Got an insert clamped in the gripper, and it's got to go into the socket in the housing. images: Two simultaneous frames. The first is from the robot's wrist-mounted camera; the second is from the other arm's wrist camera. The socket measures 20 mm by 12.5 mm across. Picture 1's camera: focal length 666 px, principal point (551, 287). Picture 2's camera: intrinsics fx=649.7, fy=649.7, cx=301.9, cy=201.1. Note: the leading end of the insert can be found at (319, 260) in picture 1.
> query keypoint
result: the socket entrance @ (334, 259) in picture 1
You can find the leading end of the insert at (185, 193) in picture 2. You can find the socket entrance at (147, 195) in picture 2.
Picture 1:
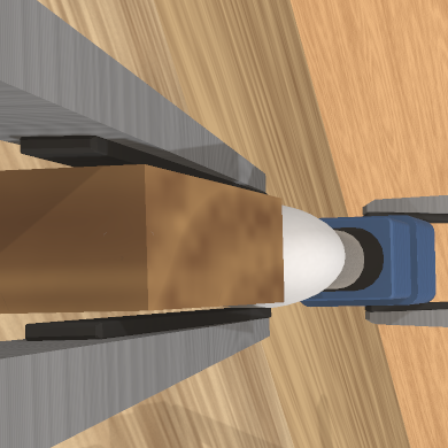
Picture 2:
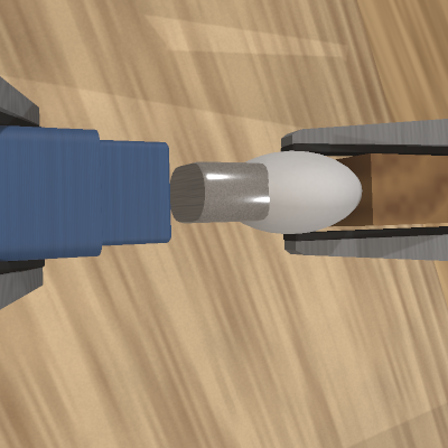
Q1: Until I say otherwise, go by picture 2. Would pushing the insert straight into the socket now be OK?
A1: Yes. It's lined up and straight, so slide it straight in.
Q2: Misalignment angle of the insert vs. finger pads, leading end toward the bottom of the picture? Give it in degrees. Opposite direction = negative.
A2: 0.0
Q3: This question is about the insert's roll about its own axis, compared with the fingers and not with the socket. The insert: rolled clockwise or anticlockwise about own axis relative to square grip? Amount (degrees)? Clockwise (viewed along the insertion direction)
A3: 0.0°
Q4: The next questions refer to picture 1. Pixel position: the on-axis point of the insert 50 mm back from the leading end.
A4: (120, 246)
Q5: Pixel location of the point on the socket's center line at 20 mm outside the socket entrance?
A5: (284, 255)
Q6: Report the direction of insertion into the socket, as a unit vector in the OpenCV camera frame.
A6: [0.10, -0.01, 1.00]
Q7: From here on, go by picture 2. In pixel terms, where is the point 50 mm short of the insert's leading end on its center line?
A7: (401, 192)
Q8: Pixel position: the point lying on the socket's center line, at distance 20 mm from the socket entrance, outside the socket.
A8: (250, 194)
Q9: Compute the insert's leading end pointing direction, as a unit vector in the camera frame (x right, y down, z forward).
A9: [-0.85, 0.01, -0.52]
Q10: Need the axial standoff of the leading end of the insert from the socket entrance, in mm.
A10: 7.1 mm
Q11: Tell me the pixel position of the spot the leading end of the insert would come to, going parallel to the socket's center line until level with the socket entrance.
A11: (147, 193)
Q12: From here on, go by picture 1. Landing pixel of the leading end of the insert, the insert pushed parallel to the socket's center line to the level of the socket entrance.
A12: (334, 261)
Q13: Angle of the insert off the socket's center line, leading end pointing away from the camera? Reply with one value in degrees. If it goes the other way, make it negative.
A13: -0.1
